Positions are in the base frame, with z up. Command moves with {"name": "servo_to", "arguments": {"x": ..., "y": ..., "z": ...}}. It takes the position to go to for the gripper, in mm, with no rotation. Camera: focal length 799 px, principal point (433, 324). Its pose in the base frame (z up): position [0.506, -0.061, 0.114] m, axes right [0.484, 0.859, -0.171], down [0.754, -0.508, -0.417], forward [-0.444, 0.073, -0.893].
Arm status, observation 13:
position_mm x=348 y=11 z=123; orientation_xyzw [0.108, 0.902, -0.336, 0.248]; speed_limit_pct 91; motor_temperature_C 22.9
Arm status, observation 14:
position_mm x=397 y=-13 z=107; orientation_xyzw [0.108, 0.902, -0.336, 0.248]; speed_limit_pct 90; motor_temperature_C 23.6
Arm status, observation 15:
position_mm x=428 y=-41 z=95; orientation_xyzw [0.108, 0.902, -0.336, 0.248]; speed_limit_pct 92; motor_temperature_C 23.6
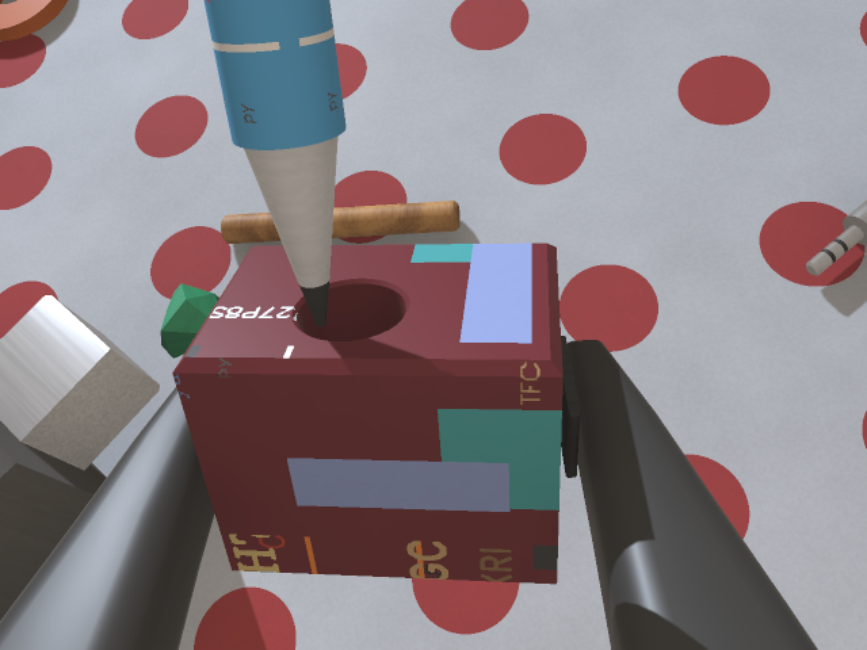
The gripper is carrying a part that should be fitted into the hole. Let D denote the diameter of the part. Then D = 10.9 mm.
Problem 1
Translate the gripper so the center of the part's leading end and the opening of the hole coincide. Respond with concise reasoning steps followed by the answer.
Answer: Now at x=428 y=-41 z=95
Move by x=-1 y=4 z=-2
x: 428 - 1 = 427
y: -41 + 4 = -37
z: 95 - 2 = 93
=> {"name": "servo_to", "arguments": {"x": 427, "y": -37, "z": 93}}
